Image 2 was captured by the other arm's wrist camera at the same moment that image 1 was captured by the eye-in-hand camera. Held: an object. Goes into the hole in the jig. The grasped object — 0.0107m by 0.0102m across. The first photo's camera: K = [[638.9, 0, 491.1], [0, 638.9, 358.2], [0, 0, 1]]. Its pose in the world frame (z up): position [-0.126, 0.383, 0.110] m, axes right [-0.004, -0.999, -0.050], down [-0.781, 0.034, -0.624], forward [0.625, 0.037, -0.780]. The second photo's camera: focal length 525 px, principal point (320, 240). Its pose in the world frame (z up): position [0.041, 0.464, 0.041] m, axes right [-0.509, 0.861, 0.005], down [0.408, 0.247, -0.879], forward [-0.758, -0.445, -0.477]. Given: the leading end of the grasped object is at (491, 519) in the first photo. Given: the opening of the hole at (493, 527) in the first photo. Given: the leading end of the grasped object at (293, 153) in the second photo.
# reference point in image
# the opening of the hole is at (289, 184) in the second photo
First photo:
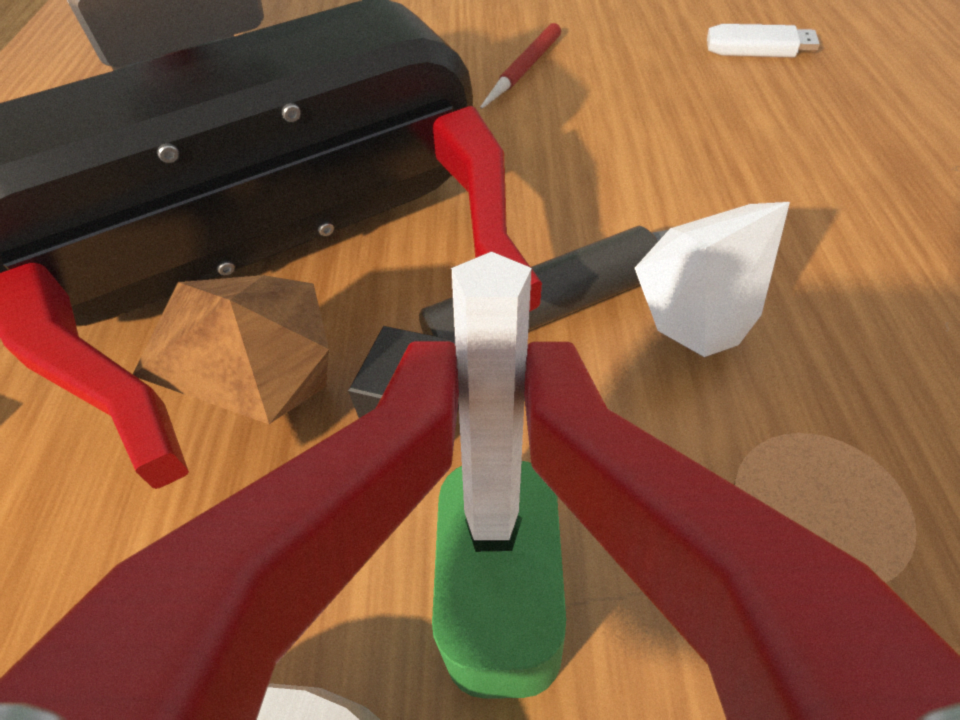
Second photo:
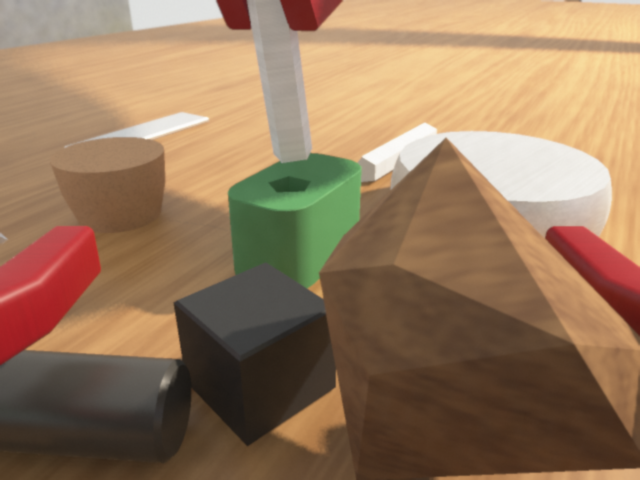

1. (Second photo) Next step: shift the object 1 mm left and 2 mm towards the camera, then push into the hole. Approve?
Not yet. Tilt the object's rear end 7° right and 5° away from the camera, pivoting on its tip. Then make that move, and guide it straight in.
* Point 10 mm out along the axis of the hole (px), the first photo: (491, 505)
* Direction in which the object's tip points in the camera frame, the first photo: [0.00, 0.73, 0.69]
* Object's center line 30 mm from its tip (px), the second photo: (276, 39)
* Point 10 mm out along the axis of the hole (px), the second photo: (289, 149)
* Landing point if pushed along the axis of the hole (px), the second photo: (293, 182)
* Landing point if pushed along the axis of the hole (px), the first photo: (493, 536)
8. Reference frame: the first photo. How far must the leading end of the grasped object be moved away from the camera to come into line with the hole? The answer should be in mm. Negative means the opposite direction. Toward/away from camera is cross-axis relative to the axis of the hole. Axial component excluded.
2
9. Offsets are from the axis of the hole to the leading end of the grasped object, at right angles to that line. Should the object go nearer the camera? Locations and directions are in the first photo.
No
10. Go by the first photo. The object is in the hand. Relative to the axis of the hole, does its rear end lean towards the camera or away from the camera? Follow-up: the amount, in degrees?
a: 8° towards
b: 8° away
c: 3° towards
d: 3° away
b
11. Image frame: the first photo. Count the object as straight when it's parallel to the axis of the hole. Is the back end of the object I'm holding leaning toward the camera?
No.
